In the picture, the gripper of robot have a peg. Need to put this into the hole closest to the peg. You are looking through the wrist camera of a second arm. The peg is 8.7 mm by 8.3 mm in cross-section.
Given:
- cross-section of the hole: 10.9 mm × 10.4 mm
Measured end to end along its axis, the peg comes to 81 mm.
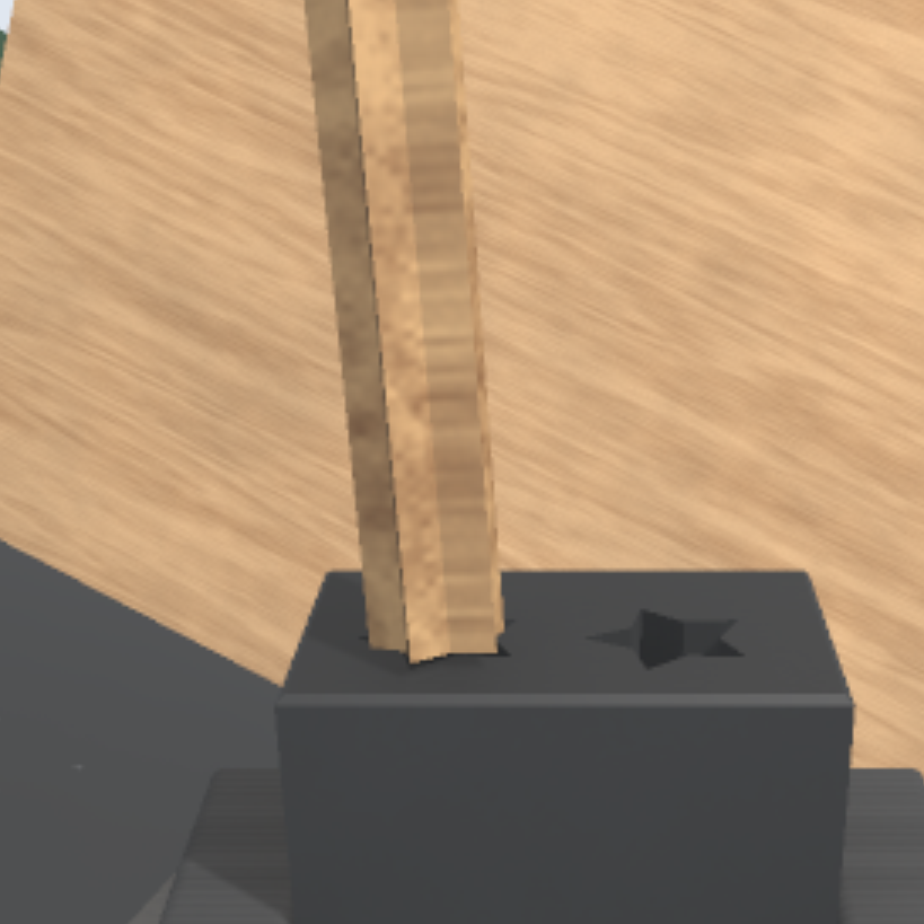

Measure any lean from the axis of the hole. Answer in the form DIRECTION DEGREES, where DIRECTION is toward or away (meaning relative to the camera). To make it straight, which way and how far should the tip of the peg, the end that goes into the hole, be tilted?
away 7

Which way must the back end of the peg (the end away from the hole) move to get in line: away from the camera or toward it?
Toward it

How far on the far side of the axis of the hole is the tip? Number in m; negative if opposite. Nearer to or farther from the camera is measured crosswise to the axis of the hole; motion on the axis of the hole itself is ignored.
-0.0030

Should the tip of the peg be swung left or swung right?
It should be swung left.

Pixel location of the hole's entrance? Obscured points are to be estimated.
[443, 638]

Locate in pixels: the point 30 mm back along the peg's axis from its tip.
[397, 124]

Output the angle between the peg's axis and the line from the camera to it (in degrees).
76°

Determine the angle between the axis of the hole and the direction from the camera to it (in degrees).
69°

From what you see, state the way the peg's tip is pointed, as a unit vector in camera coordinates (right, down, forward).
[0.06, 0.92, 0.38]

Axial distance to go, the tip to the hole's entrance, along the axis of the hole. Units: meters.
0.0008 m

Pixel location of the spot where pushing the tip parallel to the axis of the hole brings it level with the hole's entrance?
[442, 655]
